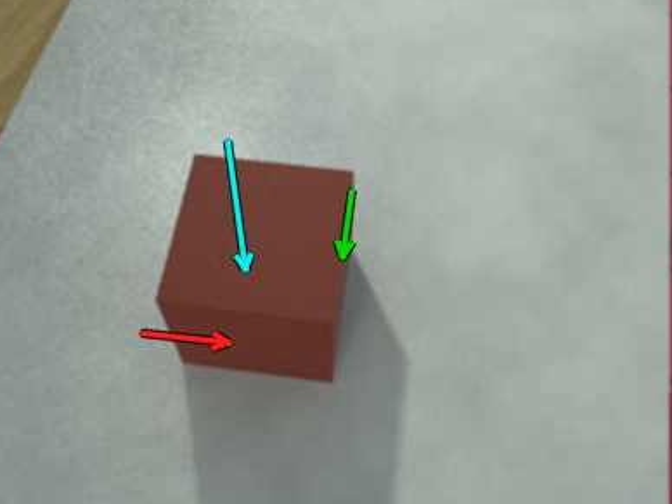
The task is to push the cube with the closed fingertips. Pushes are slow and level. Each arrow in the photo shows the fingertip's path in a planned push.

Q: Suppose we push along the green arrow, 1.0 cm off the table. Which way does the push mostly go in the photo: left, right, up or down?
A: down

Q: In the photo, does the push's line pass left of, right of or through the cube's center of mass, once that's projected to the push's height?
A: Right of it

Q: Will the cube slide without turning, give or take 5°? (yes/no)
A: no
